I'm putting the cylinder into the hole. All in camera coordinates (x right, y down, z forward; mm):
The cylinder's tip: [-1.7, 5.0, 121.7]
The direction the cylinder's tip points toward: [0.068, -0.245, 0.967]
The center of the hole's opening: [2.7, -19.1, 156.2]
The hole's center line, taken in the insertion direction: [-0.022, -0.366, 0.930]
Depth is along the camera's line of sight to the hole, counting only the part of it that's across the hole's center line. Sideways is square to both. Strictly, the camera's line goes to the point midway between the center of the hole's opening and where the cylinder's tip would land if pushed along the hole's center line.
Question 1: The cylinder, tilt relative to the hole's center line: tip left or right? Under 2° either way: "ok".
Right

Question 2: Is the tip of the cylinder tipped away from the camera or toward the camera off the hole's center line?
Away

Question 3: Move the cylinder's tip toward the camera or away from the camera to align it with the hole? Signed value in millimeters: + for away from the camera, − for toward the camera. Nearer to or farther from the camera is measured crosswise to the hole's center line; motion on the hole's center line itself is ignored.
-9.3

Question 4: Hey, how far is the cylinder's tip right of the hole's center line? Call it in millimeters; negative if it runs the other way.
-6.0
